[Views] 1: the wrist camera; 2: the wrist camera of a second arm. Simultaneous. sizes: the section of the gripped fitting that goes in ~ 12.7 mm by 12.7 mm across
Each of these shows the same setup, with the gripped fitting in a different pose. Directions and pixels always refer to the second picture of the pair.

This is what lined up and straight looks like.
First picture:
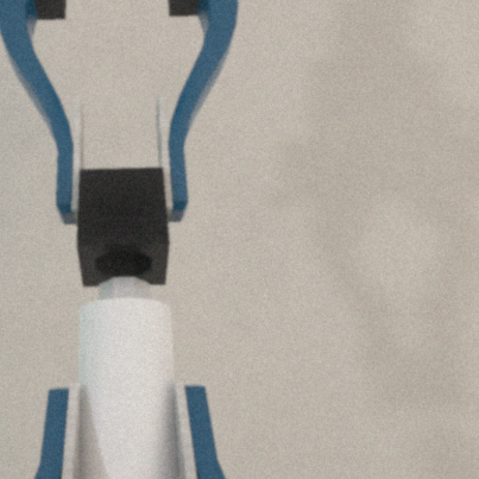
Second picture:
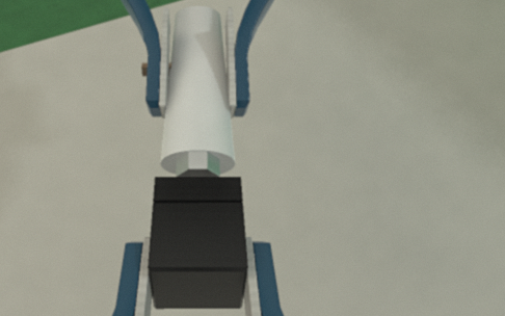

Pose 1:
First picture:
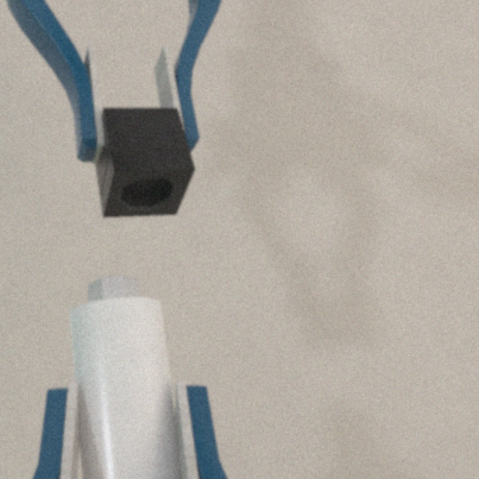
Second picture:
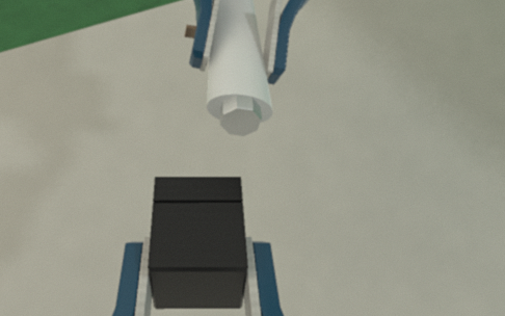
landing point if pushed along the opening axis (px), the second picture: (247, 199)
